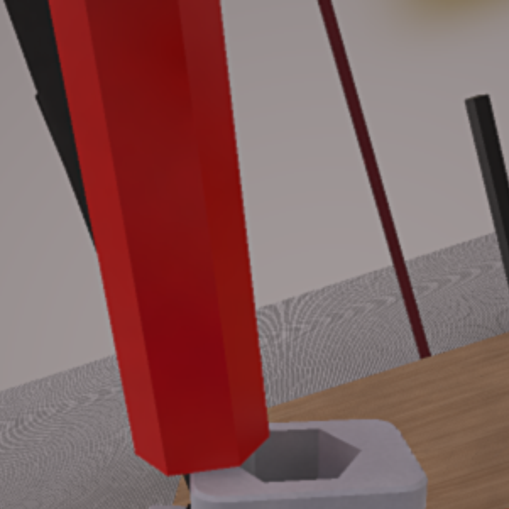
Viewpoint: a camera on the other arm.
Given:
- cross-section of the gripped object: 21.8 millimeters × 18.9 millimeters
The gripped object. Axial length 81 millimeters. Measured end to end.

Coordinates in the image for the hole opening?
(293, 453)

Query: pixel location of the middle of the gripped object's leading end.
(203, 444)

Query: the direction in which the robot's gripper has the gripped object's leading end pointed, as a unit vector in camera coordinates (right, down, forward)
[0.07, 0.91, 0.40]

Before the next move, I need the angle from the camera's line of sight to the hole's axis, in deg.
65

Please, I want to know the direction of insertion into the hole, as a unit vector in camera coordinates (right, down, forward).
[-0.02, 0.93, 0.37]

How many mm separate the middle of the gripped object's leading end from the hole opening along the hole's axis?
1.2 mm

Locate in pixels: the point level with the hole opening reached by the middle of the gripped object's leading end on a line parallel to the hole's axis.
(203, 451)

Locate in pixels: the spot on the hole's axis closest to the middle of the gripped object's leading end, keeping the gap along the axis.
(293, 446)

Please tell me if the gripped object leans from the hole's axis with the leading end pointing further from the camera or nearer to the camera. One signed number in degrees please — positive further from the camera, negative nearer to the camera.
1

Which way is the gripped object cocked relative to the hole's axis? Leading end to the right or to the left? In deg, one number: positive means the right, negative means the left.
6

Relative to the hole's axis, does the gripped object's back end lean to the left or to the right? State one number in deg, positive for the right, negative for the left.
-6
